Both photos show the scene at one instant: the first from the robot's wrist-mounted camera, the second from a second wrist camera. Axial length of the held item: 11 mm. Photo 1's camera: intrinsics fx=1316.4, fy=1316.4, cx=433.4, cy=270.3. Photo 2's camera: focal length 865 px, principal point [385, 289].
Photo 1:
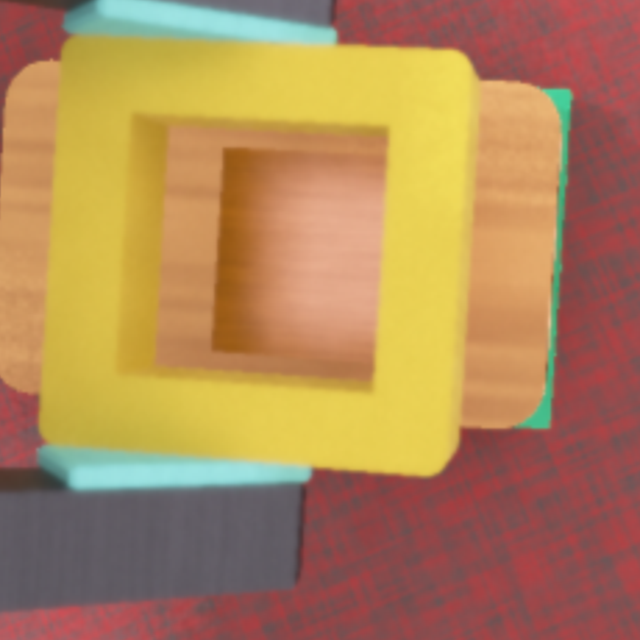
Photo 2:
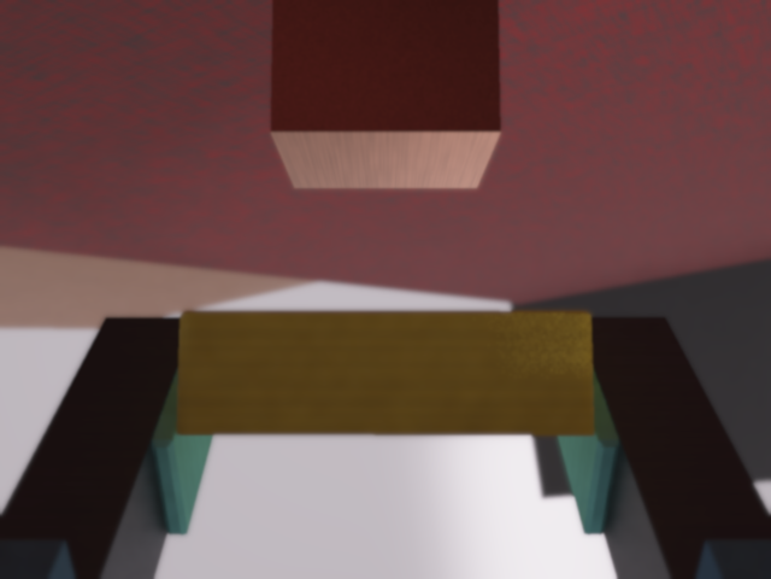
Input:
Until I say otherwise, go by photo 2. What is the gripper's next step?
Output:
It's lined up and straight, so slide it straight on.

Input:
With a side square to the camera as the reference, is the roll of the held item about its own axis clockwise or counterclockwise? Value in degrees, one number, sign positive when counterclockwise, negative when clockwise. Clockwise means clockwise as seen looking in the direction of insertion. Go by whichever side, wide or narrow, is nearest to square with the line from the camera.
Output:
0
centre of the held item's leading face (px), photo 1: [279, 253]
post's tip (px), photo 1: [317, 255]
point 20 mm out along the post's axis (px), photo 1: [278, 253]
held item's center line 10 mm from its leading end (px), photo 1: [254, 251]
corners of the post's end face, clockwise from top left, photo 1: [223, 146], [426, 157], [413, 366], [210, 351]
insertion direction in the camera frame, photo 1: [0.11, 0.00, 0.99]
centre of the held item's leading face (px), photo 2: [385, 327]
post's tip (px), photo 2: [385, 163]
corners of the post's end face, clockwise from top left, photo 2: [270, 131], [501, 131], [476, 188], [294, 188]
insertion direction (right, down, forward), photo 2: [0.00, -0.99, 0.13]
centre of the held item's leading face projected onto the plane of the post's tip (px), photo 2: [385, 163]
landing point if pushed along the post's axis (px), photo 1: [317, 255]
